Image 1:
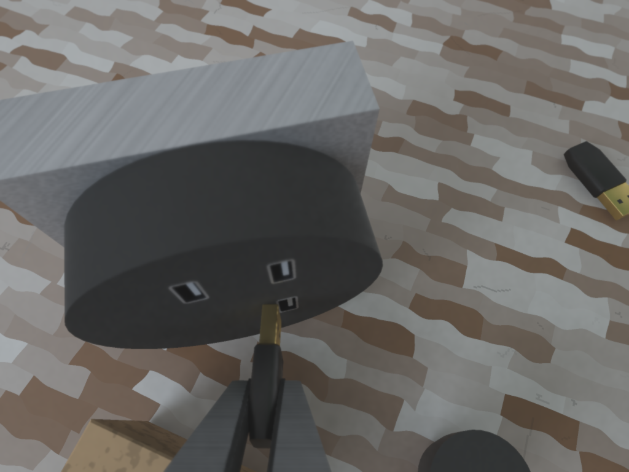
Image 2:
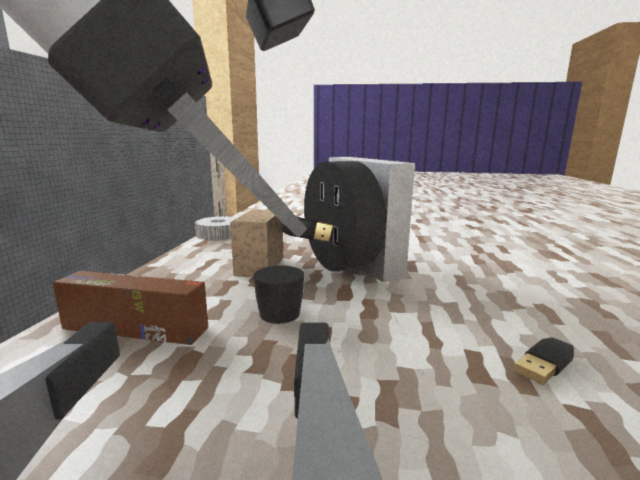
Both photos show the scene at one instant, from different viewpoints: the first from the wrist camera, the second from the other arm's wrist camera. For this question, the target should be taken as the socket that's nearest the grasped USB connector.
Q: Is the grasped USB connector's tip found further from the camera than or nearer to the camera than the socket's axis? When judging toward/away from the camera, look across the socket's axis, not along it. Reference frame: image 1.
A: Nearer
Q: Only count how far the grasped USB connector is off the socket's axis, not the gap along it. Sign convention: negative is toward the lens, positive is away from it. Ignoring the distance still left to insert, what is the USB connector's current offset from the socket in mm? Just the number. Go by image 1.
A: -1
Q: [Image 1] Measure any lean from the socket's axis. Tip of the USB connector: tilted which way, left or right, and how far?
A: 14° to the right
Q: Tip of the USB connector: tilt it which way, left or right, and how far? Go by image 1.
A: 14° to the left
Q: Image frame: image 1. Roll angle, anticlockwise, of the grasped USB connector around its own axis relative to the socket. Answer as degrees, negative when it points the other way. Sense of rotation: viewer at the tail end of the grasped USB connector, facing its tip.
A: 0
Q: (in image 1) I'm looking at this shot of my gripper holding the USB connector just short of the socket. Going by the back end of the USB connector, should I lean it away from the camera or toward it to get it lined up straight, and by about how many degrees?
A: Away from the camera, 13°
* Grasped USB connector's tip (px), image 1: [272, 313]
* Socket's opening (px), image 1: [287, 304]
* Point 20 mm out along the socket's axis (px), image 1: [302, 372]
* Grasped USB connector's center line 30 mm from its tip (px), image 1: [264, 422]
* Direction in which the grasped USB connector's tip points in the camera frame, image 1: [0.01, -0.80, 0.61]
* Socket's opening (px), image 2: [335, 236]
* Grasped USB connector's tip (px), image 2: [330, 232]
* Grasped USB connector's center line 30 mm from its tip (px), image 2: [290, 225]
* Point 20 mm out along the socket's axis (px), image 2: [310, 239]
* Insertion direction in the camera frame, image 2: [0.89, -0.12, 0.45]
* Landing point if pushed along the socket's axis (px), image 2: [332, 232]
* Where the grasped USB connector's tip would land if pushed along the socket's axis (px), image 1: [271, 307]
